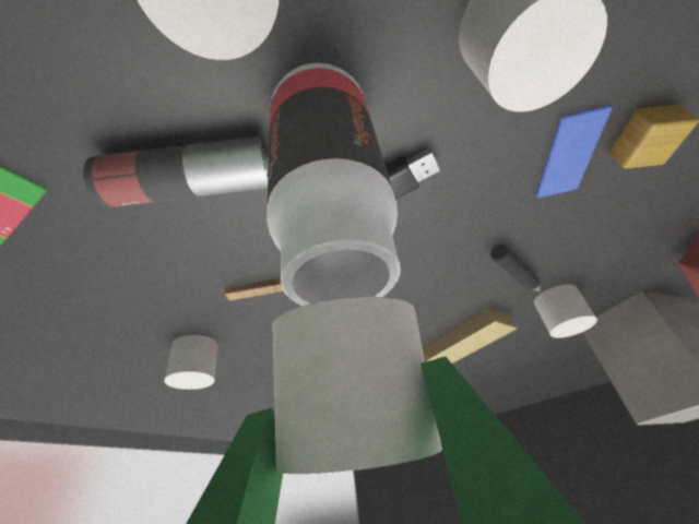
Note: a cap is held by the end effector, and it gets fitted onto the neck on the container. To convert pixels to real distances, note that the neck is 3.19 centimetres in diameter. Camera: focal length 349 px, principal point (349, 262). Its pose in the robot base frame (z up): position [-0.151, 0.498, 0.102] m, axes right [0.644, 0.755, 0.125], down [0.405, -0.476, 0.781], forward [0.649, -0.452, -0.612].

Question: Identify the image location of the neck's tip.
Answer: (341, 281)
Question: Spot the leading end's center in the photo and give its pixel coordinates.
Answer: (344, 319)
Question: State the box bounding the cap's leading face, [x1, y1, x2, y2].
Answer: [273, 296, 414, 335]
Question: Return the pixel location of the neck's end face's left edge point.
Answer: (284, 289)
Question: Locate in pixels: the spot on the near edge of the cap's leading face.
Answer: (340, 297)
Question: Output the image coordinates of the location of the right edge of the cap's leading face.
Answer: (413, 311)
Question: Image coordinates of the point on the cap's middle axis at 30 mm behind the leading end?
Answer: (359, 456)
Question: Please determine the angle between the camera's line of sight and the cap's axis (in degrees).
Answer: 76 deg
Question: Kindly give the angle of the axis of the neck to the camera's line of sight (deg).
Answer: 55 deg
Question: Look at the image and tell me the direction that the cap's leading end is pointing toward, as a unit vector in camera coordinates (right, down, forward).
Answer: [-0.11, -0.91, 0.40]
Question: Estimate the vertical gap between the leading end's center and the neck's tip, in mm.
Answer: 10.9 mm
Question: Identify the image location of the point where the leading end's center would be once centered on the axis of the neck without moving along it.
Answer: (346, 317)
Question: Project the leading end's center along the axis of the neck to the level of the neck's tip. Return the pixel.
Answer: (339, 283)
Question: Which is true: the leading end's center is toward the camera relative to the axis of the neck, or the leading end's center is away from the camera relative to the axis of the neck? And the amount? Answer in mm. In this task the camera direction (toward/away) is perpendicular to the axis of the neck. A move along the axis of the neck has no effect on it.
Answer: Away, 0.7 mm
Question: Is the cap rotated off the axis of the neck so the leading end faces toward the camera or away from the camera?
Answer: Toward
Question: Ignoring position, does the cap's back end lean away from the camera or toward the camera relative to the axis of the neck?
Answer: Away
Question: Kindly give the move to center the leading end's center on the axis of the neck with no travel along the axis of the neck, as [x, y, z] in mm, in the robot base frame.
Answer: [-0.1, 0.9, 0.0]
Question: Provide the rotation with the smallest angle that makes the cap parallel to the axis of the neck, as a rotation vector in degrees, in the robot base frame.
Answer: [-10, -10, 0]
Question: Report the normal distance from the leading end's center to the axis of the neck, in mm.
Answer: 1.0 mm
